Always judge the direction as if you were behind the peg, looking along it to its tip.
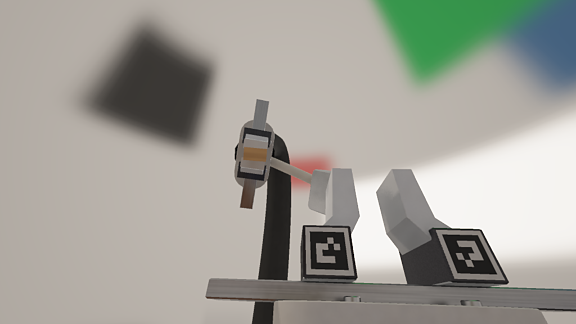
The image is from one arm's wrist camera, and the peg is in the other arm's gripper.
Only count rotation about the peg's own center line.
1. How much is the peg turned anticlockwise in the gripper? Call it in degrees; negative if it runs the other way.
-4
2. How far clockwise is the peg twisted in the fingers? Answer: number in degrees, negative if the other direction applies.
+4
